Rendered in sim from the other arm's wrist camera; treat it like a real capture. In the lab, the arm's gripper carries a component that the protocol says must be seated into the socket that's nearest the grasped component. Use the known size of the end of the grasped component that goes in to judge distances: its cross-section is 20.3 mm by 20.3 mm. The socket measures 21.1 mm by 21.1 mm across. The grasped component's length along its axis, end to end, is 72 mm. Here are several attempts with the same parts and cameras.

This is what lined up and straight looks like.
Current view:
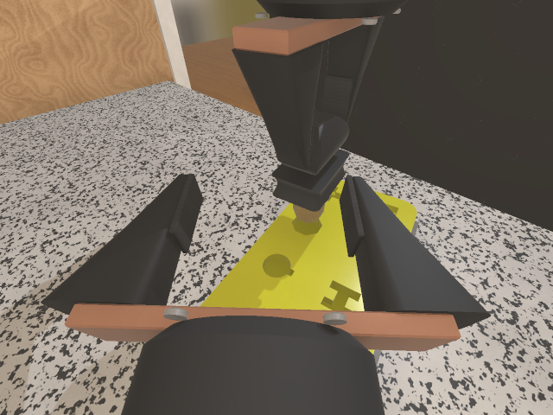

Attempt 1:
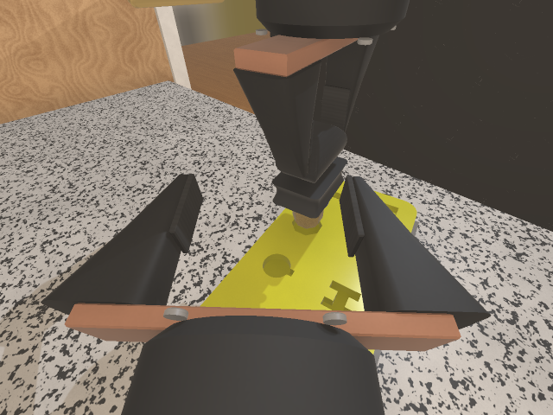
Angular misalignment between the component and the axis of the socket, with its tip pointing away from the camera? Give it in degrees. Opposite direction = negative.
0
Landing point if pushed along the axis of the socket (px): (306, 224)
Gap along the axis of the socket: 4.0 mm

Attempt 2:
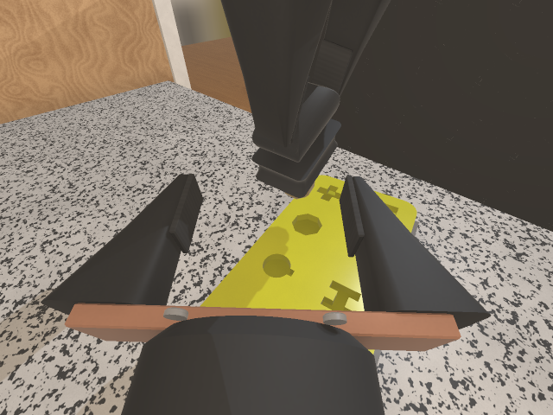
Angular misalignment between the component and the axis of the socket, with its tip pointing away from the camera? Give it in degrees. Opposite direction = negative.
15
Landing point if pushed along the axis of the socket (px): (296, 219)
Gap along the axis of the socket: 29.7 mm
